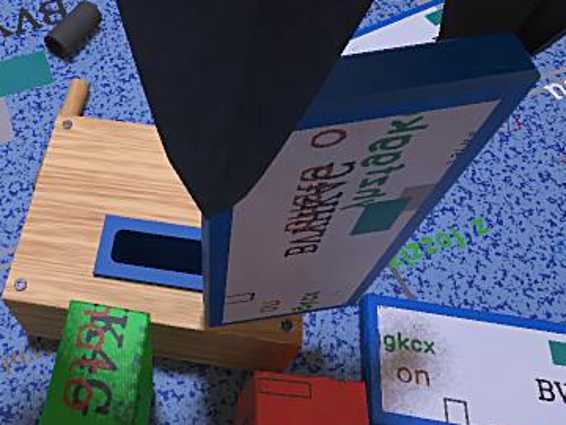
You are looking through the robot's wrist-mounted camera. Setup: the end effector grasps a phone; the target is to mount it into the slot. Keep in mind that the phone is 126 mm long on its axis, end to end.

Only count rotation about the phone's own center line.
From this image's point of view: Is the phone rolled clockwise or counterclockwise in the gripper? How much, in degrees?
clockwise, 20°

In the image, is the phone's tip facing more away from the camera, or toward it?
away

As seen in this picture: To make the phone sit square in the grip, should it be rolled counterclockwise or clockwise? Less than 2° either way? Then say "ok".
counterclockwise

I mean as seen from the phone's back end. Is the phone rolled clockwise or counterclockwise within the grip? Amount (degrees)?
clockwise, 20°
